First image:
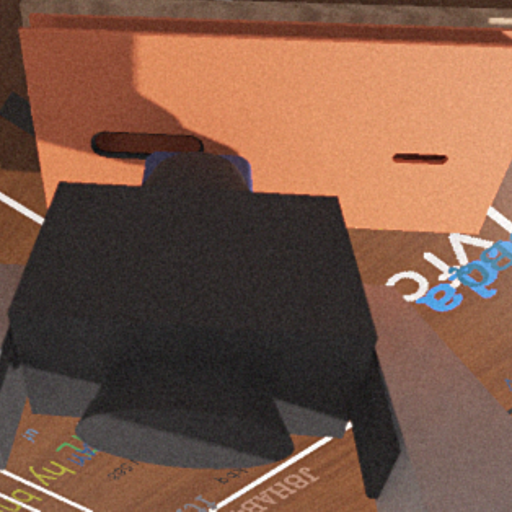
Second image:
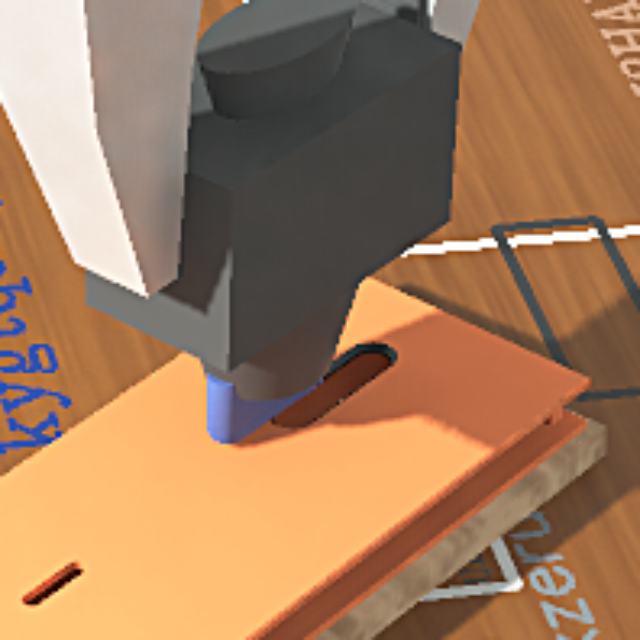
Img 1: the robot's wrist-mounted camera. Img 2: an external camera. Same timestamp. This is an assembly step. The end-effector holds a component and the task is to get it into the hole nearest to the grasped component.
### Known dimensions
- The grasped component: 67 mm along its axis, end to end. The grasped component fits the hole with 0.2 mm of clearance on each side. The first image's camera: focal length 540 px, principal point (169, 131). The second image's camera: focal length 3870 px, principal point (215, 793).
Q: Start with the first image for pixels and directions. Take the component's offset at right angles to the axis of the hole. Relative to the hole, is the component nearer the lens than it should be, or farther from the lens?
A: Farther

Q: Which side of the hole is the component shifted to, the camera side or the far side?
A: The far side, 2 mm.

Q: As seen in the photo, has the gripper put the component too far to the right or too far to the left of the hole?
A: It has put it too far to the right.

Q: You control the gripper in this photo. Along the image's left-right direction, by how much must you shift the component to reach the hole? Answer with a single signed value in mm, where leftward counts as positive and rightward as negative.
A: +13 mm

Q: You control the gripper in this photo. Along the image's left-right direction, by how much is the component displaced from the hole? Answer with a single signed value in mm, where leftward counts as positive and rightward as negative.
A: -13 mm
